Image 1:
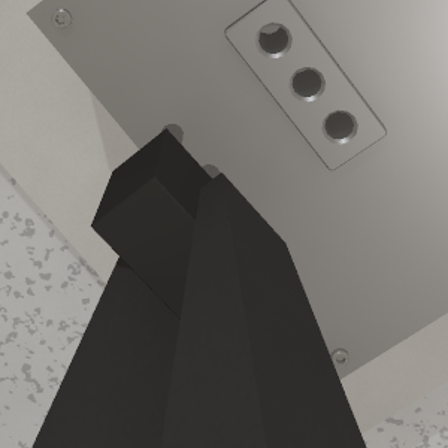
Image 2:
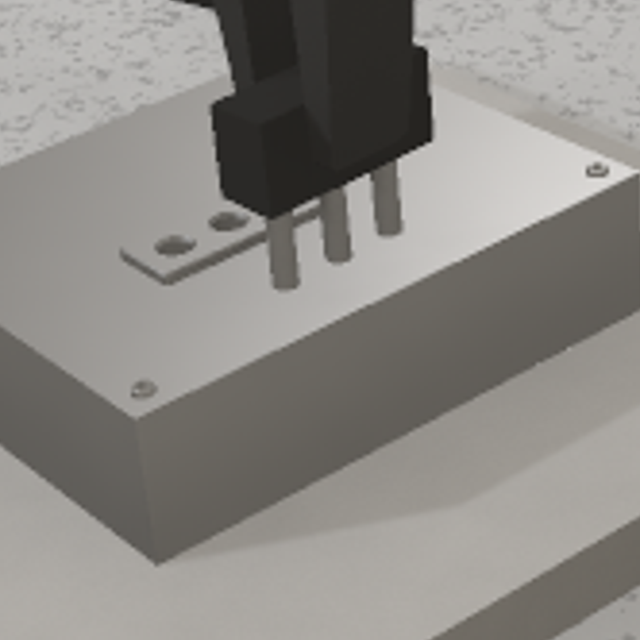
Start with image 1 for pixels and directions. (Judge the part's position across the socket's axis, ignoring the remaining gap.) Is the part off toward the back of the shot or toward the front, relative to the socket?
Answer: Toward the back
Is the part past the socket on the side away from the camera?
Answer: Yes
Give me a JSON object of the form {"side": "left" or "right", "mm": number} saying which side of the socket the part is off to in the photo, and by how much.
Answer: {"side": "left", "mm": 22.9}
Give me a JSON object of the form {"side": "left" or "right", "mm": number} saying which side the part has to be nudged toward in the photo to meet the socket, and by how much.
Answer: {"side": "right", "mm": 22.9}
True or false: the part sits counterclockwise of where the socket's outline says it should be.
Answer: True.
